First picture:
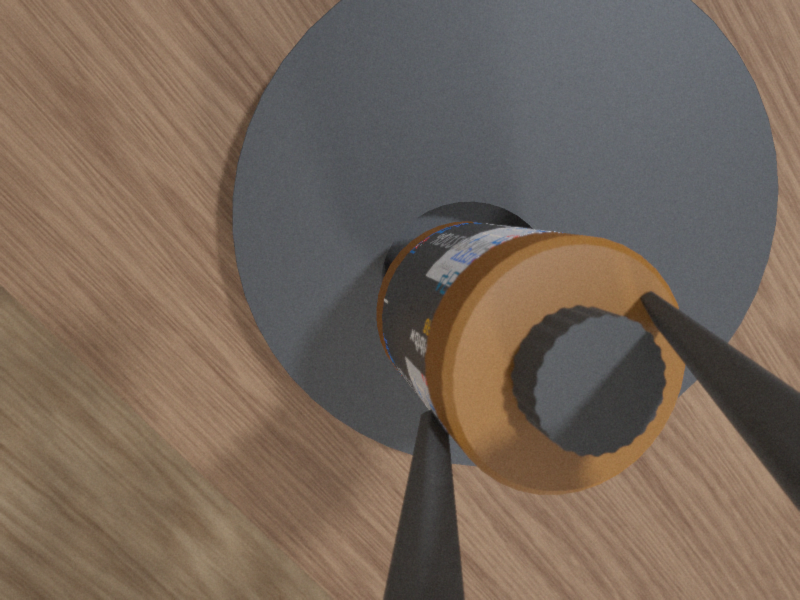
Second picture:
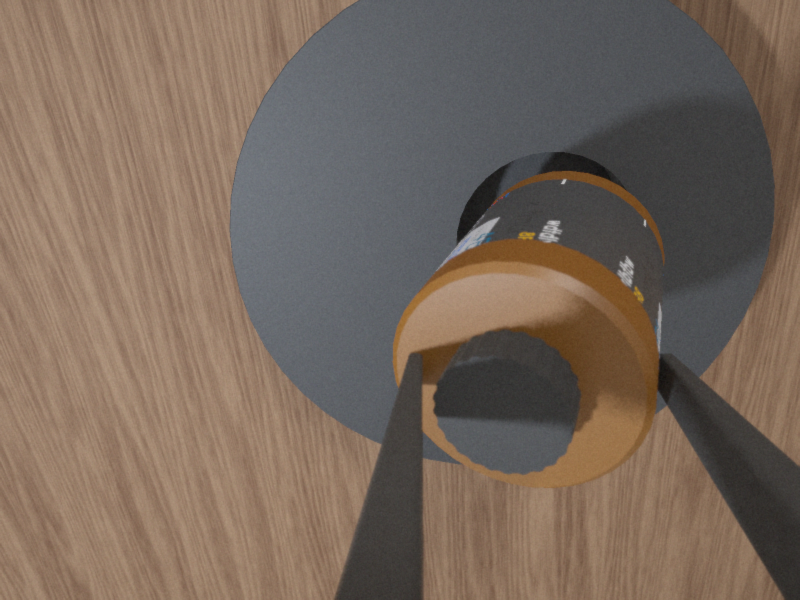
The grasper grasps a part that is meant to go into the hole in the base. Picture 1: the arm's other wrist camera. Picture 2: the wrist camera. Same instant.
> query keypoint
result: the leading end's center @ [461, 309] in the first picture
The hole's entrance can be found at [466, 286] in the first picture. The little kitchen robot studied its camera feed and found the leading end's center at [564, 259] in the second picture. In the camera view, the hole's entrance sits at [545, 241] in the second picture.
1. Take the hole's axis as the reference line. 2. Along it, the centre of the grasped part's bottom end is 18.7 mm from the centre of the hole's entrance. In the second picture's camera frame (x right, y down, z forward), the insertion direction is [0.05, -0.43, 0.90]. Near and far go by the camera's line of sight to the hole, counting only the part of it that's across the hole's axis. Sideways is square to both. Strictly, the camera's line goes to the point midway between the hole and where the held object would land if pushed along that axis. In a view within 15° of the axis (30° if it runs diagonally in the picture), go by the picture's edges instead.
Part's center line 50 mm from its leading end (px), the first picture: [518, 341]
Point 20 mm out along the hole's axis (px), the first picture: [470, 305]
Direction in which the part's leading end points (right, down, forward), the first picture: [-0.23, -0.16, 0.96]
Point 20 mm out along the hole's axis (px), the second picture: [555, 261]
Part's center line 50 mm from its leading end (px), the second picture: [537, 327]
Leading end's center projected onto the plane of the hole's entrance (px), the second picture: [555, 241]
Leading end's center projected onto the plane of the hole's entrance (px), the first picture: [458, 291]

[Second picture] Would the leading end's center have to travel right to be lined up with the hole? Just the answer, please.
No

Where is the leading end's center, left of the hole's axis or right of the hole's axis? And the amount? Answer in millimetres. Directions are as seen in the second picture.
Right, 3.2 mm

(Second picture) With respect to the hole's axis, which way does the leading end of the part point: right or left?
Right

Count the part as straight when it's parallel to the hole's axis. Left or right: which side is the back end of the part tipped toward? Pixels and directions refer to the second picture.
Left
